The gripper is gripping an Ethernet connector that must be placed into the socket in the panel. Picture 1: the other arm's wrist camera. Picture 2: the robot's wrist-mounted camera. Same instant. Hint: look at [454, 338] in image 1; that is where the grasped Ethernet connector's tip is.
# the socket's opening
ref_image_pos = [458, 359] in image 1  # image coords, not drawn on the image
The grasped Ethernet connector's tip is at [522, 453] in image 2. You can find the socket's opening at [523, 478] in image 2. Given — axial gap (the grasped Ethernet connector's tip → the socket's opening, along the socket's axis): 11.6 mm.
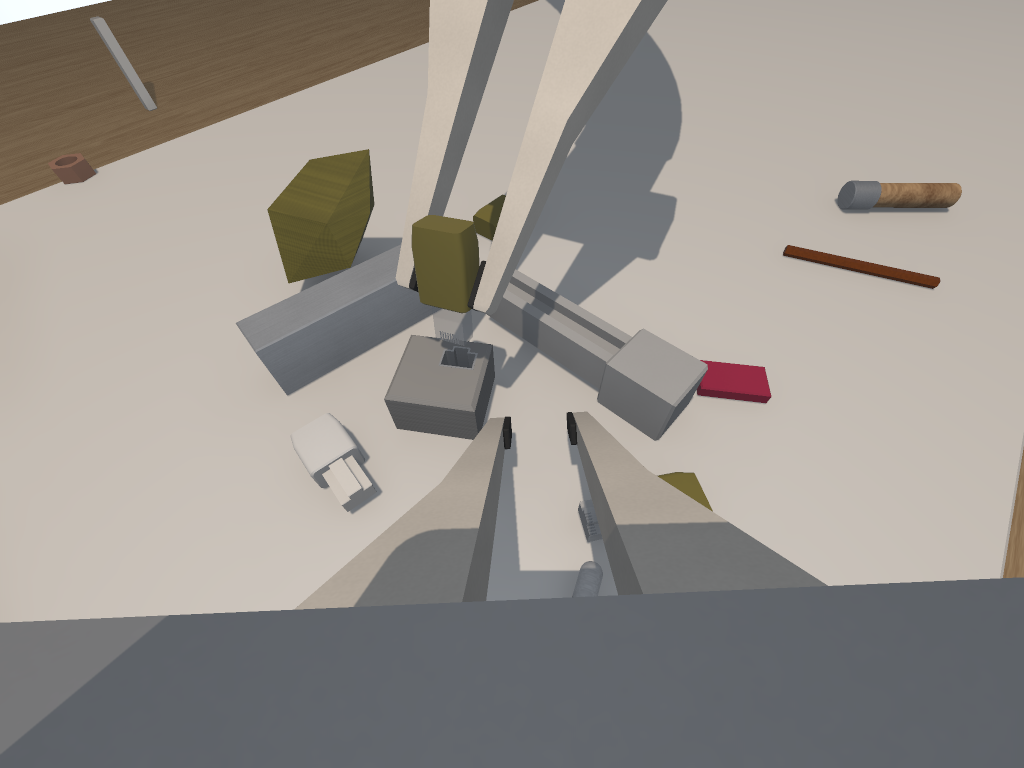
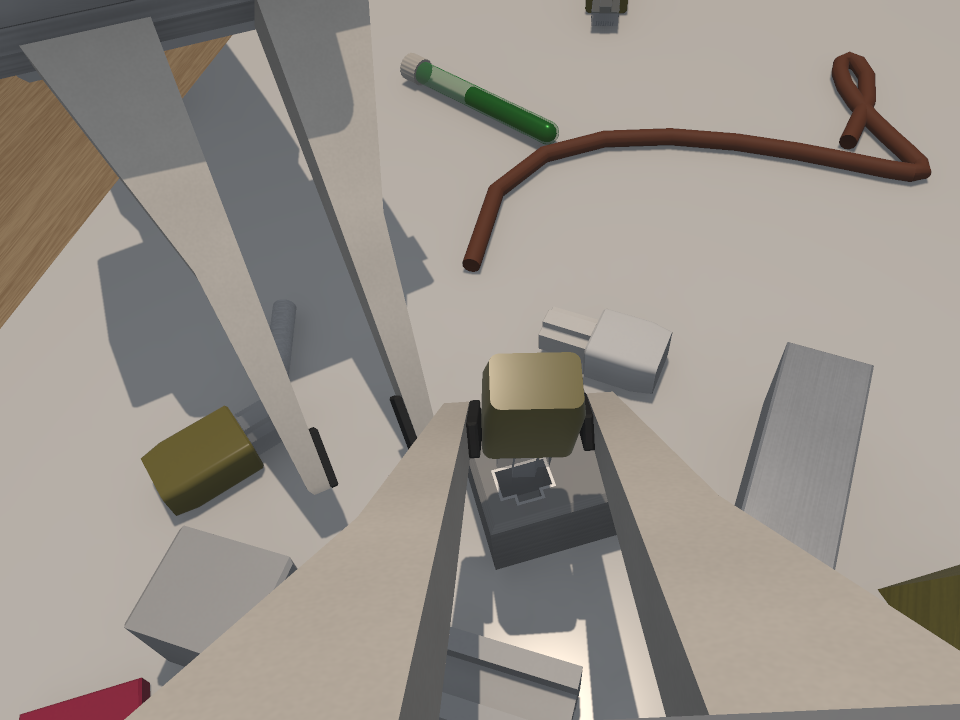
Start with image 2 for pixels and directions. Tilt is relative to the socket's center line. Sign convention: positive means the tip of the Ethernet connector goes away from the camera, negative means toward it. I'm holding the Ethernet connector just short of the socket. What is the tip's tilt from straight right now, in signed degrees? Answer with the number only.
12
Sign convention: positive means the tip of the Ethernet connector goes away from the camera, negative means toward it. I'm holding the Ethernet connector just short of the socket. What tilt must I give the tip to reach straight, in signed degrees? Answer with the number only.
-12
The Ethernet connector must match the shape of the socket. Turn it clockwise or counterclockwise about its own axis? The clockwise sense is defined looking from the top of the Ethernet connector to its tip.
Counterclockwise
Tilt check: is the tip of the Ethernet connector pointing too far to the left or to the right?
left
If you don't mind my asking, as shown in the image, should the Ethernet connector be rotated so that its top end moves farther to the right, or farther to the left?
Its top end should move 4° farther to the left.
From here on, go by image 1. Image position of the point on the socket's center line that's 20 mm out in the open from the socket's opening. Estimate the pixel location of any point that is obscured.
[451, 321]
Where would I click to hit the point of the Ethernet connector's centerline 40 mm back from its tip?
[443, 226]
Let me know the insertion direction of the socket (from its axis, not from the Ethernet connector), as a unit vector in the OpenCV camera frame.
[0.02, 0.59, 0.81]
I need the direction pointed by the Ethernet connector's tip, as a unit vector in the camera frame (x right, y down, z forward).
[0.00, 0.75, 0.66]
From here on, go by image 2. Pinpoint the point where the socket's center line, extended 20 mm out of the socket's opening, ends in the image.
[520, 433]
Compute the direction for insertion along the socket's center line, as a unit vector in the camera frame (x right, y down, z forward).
[0.07, 0.60, 0.79]
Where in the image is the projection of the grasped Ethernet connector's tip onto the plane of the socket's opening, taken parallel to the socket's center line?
[523, 478]
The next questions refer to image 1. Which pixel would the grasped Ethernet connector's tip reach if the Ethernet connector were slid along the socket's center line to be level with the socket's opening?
[458, 359]
